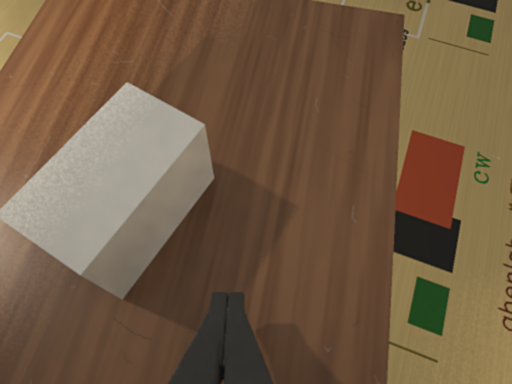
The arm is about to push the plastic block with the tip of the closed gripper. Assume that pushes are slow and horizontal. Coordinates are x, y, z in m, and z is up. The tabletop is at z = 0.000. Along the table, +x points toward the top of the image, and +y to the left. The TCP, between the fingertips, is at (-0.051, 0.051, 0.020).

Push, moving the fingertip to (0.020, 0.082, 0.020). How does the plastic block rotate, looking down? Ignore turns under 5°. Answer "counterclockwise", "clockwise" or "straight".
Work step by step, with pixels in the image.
The push goes from (228, 300) to (162, 132).
In the image, it goes mostly up.
The center of mass is at (124, 193).
The push's line passes right of the center of mass.
Pushing up, right of the center of mass, turns it counterclockwise.
Answer: counterclockwise
